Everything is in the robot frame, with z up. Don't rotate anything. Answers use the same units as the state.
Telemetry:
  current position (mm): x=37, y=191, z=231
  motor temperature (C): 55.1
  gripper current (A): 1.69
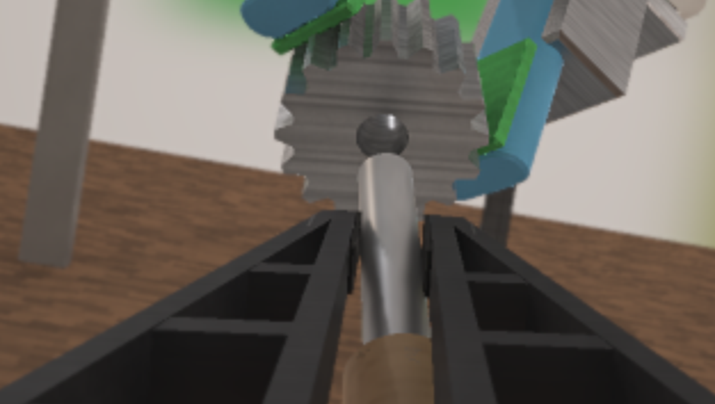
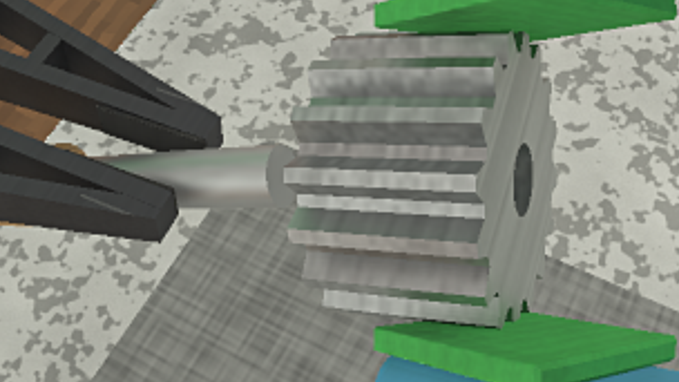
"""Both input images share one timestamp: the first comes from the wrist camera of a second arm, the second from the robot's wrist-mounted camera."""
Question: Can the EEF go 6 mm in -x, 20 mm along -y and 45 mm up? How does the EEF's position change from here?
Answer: x=-6, y=-20, z=45
